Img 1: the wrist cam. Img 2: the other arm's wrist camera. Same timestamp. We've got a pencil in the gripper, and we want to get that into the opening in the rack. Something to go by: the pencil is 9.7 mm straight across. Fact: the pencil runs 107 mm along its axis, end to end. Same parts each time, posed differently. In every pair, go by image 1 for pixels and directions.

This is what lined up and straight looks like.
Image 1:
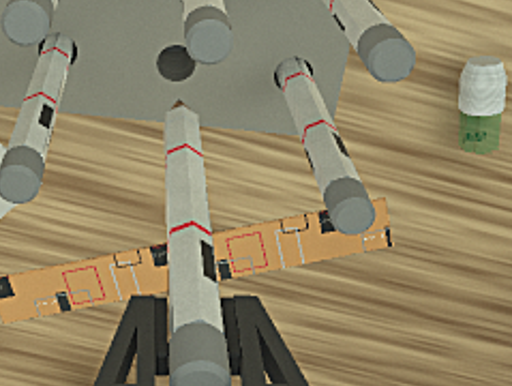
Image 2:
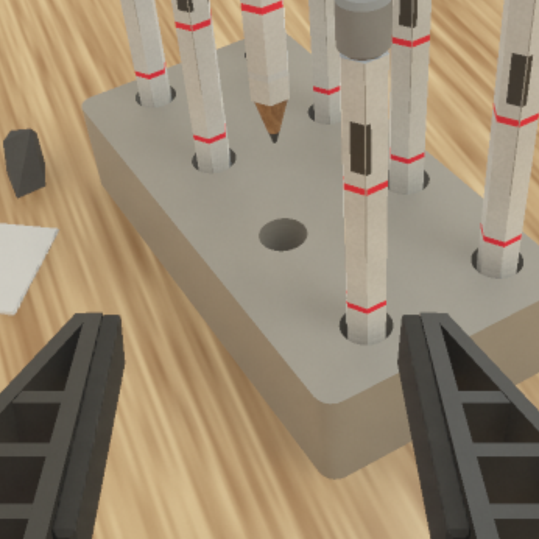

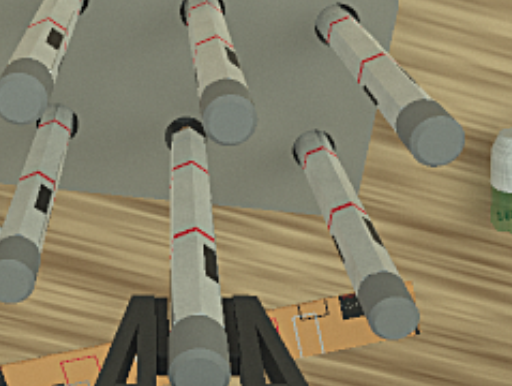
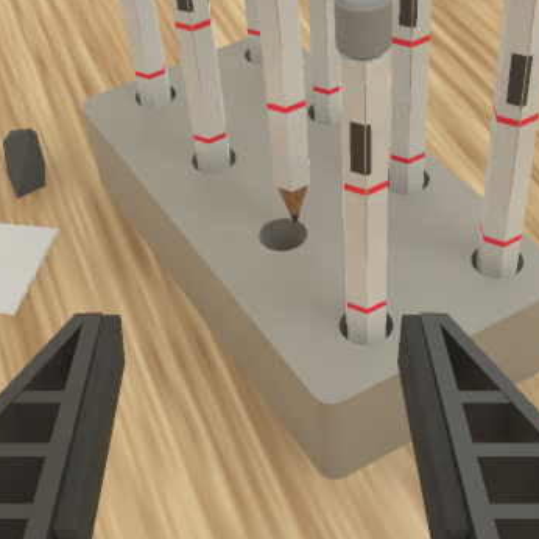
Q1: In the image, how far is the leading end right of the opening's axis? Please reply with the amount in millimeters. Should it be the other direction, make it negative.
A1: +1
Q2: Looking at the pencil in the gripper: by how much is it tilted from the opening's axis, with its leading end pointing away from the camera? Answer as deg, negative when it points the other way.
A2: +1
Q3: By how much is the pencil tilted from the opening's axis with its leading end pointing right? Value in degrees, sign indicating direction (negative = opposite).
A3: +1
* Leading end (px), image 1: [186, 126]
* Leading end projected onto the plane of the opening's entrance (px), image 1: [186, 123]
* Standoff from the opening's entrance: 2 mm

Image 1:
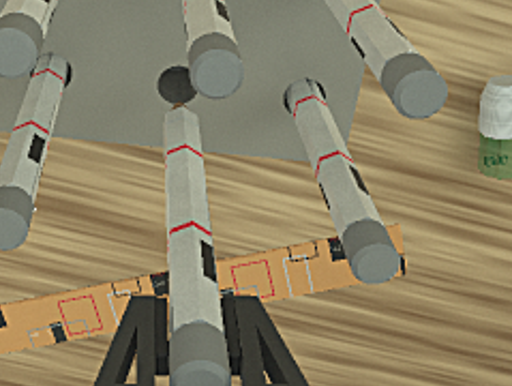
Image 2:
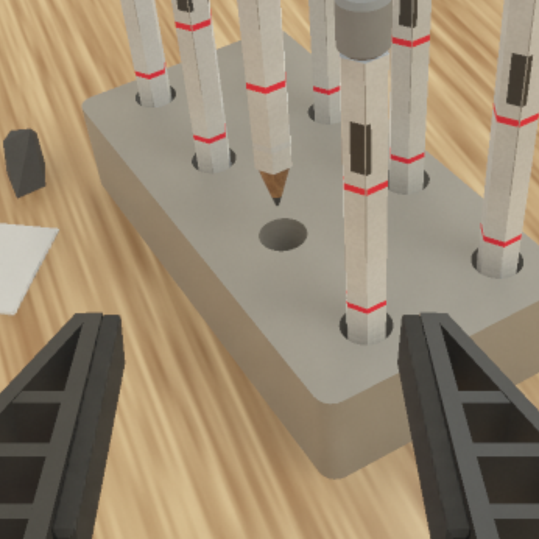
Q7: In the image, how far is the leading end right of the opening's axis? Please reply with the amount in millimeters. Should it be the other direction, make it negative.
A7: 0
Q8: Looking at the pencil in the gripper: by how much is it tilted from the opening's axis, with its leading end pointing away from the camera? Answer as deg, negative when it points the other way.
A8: 0
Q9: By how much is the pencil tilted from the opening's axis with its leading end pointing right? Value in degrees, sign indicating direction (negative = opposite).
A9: 0
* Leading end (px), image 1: [178, 102]
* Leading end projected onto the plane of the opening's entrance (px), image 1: [177, 87]
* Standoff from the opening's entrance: 10 mm

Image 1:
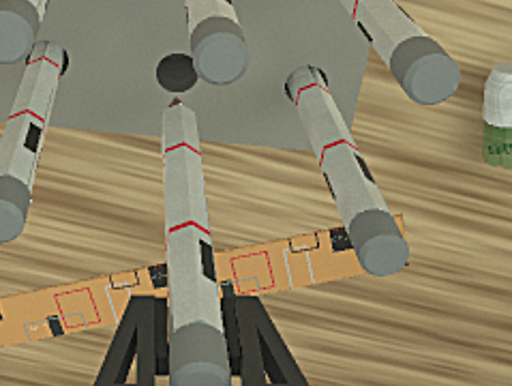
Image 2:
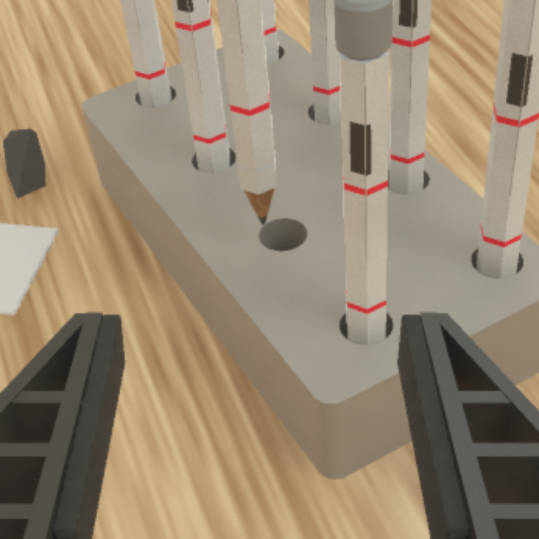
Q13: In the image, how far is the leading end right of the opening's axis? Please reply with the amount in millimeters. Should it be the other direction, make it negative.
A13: -1
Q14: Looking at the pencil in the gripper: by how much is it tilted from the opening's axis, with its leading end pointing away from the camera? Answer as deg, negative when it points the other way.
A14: 0
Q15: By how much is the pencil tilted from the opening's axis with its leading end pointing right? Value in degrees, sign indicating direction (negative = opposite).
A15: 0
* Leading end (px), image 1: [176, 98]
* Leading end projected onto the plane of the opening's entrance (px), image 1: [175, 89]
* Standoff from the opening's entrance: 6 mm

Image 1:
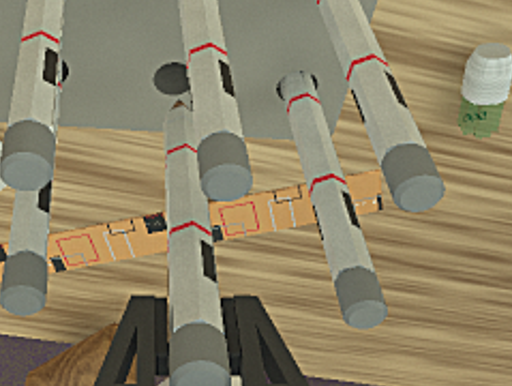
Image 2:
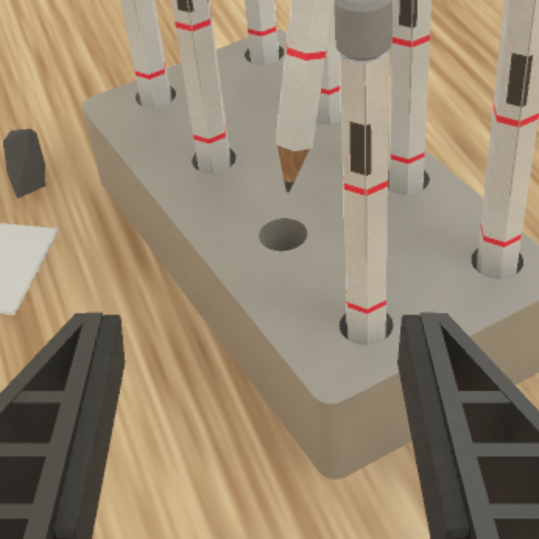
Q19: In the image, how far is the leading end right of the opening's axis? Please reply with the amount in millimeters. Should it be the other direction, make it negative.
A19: +1
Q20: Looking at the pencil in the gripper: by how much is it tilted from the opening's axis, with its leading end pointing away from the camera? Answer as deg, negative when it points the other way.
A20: +14
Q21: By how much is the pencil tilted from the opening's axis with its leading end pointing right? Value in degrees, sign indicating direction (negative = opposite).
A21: +1
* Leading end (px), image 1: [179, 101]
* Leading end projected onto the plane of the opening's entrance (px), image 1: [176, 73]
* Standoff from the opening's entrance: 13 mm
